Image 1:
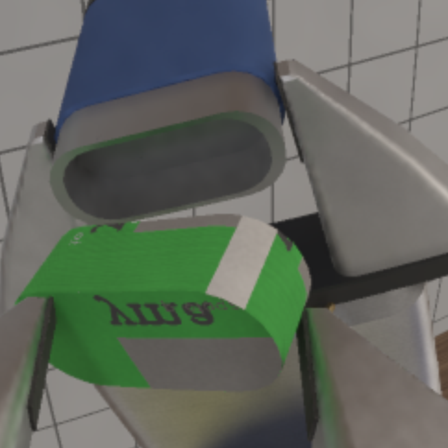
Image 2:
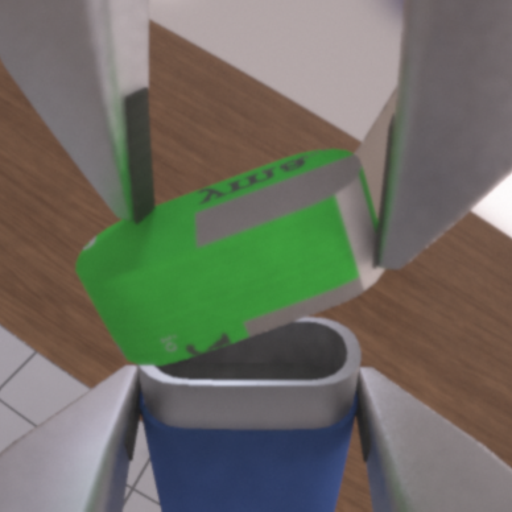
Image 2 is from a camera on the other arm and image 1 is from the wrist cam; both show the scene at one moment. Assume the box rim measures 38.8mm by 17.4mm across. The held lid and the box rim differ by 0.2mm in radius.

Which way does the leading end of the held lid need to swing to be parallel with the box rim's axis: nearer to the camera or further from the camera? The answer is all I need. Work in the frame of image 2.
Further
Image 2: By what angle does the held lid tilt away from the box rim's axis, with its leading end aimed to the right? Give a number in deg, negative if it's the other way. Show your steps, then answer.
Leading end at (250, 296)
10 mm back along its center line: (226, 239)
If it were straight, that would be at (250, 238)
The difference has a component of 24.5 px to the left
At about 7.25 px/mm, that's 24.5 / 7.25 = 3.4 mm
Its rear end leans asin(3.4 / 10) = 20° that way, so its leading end points to the right
=> 20
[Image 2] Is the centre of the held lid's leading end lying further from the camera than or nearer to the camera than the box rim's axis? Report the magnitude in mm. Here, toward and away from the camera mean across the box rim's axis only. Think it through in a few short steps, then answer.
Image 2: leading end at (250, 296), box rim at (248, 349)
Image 1: leading end at (176, 270), box rim at (166, 172)
Let g be the gap along the axis, d the offset away from image 2's camera, and s the offset to the right in image 2
s ≈ 0.2 mm
In image 2 it looks 7.7 mm out along the axis: 0.73 g + 0.68 d = 7.7
In image 1 it looks 14.6 mm out along the axis: 0.63 g - 0.73 d - 0.27 s = 14.6
Solving: g = 16.2 mm, d = -6.1 mm
=> 6.1 mm nearer
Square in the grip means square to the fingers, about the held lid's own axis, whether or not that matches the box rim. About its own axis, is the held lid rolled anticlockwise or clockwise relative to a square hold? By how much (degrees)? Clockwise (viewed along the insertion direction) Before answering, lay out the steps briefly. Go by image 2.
Across its leading end, its midline runs from (121, 340) to (382, 247)
Square in the fingers, that would run from (139, 304) to (389, 283)
So it's rolled about 27° anticlockwise
=> 27 deg anticlockwise
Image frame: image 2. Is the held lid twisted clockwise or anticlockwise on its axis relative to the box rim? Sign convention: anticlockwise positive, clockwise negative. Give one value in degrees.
8
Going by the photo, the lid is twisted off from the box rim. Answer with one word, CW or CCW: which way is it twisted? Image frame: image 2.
CCW
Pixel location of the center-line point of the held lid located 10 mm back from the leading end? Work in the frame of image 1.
(150, 318)
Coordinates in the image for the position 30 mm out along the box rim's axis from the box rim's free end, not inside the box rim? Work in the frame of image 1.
(159, 315)
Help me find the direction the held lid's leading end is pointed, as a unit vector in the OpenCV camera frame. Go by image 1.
[0.35, -0.47, 0.81]
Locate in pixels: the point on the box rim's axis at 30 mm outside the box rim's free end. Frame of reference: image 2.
(249, 194)
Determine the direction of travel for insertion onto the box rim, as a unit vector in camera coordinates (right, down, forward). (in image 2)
[-0.01, 0.90, 0.44]
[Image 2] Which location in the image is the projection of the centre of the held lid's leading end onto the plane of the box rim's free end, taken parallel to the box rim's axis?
(249, 374)
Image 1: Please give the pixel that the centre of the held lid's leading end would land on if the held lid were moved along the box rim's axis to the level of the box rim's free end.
(178, 199)
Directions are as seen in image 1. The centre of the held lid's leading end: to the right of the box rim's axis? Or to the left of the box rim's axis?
Right
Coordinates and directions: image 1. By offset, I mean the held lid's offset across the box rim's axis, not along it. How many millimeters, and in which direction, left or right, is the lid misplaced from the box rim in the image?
2.2 mm, right
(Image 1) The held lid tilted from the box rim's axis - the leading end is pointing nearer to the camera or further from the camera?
Nearer
